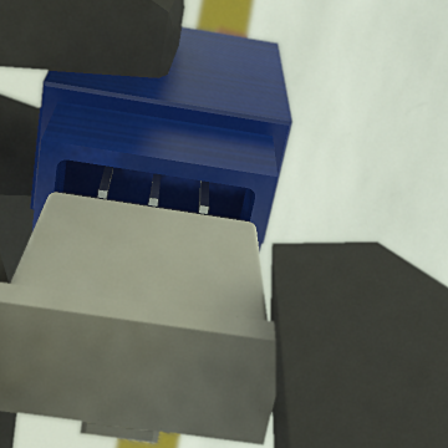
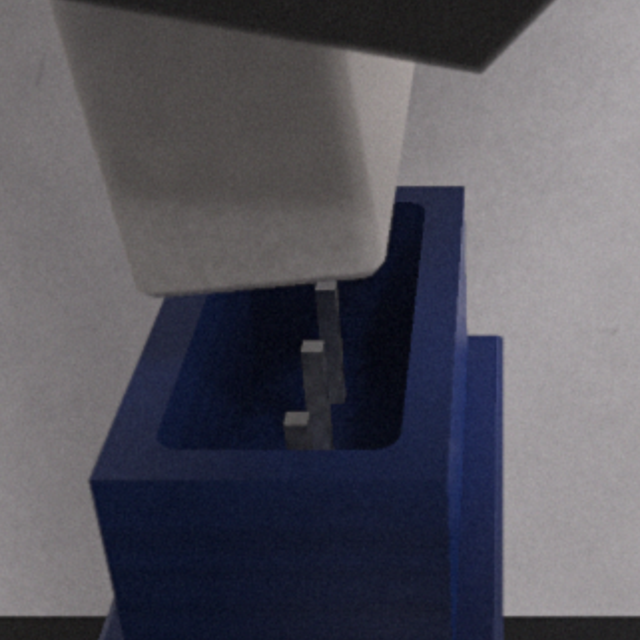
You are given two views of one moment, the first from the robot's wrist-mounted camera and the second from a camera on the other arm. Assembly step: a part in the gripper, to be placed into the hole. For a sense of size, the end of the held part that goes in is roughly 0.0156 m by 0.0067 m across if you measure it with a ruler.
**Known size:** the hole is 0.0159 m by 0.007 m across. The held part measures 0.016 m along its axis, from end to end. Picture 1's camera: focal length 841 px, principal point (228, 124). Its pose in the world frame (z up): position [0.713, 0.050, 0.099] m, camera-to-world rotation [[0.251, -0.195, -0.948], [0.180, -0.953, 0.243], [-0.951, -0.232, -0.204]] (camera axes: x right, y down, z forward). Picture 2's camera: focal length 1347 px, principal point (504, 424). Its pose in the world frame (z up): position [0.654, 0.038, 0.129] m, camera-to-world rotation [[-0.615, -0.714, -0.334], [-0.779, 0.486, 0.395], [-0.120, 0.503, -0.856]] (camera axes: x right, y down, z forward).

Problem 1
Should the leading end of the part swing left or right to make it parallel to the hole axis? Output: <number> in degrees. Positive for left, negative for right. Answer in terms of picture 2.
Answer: 6.2
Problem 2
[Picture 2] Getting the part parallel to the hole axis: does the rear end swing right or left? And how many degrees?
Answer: right, 6.2 deg
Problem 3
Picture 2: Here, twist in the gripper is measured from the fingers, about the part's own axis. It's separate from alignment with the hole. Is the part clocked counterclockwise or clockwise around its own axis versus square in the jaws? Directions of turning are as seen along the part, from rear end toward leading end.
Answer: clockwise
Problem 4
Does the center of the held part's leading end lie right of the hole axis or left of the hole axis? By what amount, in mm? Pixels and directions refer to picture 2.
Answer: 0.0 mm
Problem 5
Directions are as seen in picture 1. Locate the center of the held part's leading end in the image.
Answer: (147, 245)
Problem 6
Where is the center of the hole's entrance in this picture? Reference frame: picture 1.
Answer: (152, 211)
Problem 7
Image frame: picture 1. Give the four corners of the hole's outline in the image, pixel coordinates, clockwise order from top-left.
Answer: (57, 158), (257, 189), (240, 261), (49, 233)
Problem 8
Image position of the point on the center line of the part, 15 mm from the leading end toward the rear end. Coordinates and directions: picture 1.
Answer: (131, 364)
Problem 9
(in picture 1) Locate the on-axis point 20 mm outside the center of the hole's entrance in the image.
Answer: (127, 387)
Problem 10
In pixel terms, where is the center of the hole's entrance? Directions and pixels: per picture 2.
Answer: (308, 307)
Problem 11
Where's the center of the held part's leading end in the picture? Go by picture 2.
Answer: (295, 168)
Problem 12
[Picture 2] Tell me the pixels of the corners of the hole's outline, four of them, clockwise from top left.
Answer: (241, 201), (426, 201), (399, 450), (150, 450)
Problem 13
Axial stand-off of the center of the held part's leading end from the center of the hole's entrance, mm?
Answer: 4.9 mm
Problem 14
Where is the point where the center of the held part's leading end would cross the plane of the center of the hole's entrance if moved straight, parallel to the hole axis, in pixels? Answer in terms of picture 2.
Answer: (309, 307)
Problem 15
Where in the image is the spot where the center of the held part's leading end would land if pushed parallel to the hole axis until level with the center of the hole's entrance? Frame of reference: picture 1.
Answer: (152, 211)
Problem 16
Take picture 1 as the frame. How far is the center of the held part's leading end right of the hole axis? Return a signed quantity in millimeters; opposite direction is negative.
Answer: 0.0
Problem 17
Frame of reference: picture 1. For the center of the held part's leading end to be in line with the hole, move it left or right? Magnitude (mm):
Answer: 0.0 mm
